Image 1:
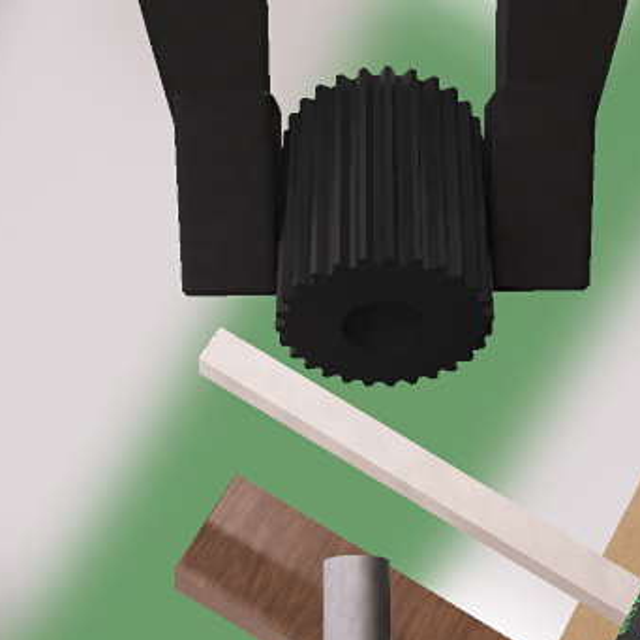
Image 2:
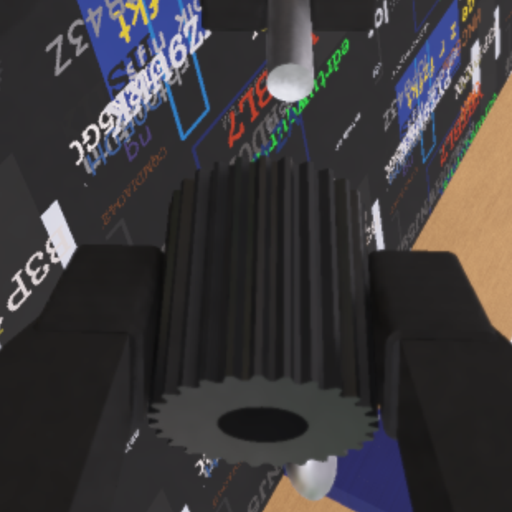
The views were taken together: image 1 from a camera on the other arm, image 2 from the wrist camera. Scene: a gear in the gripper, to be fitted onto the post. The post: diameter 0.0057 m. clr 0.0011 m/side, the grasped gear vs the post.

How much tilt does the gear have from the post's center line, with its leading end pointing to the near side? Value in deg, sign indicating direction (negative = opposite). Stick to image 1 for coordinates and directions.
11
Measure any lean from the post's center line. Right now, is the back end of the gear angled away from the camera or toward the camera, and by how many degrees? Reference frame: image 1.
Away from the camera, 11 degrees
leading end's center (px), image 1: (384, 327)
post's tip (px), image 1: (356, 561)
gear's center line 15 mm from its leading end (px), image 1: (383, 197)
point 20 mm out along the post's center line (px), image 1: (355, 344)
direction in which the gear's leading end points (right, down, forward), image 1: [-0.01, 0.91, -0.41]
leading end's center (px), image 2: (266, 213)
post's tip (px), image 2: (290, 82)
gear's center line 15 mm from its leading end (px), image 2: (264, 355)
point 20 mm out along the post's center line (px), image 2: (292, 203)
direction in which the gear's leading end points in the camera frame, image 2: [0.04, -0.73, 0.68]
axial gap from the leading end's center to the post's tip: 21.6 mm
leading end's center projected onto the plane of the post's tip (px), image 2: (268, 82)
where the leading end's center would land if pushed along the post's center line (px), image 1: (387, 561)
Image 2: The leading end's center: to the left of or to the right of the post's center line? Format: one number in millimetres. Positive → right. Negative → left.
-2.7
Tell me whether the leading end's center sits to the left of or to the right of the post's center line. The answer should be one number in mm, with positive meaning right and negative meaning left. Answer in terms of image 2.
-2.7
